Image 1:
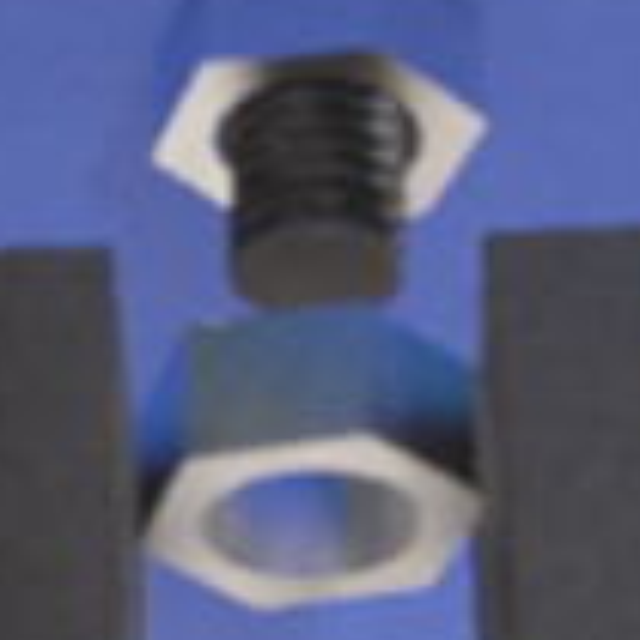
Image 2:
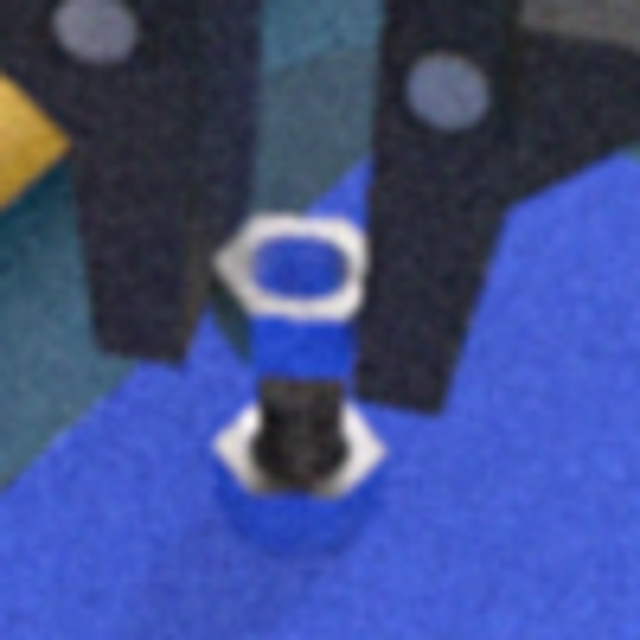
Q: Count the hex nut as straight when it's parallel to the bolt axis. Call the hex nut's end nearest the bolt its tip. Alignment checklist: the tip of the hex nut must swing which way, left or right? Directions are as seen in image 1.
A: right
